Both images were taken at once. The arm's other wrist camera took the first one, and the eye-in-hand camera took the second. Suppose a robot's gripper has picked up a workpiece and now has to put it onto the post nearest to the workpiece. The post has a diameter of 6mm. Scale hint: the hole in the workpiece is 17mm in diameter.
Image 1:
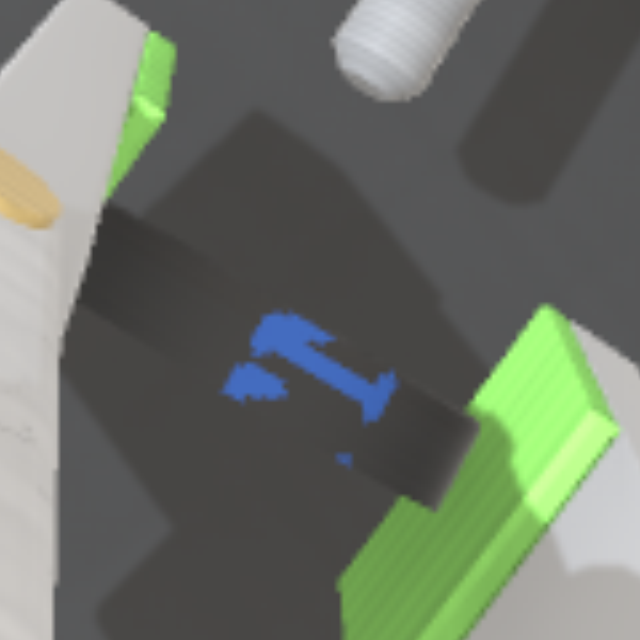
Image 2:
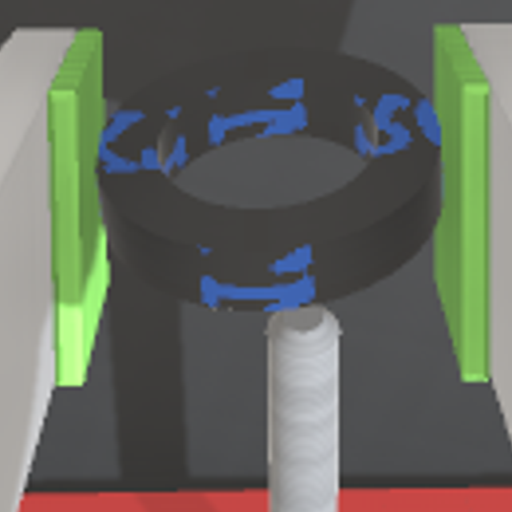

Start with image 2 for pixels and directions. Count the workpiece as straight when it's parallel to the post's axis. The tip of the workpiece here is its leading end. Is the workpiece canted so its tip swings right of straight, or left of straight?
Right

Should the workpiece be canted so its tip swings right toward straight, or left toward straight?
Left

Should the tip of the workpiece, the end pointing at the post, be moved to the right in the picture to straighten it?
No

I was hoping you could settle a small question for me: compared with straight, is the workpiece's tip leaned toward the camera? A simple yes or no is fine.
Yes

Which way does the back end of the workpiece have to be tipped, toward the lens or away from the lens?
Toward the lens

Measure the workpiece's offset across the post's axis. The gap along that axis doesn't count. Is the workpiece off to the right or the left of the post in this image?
The left

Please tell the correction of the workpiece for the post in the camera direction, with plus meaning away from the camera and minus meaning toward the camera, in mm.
+1.3 mm
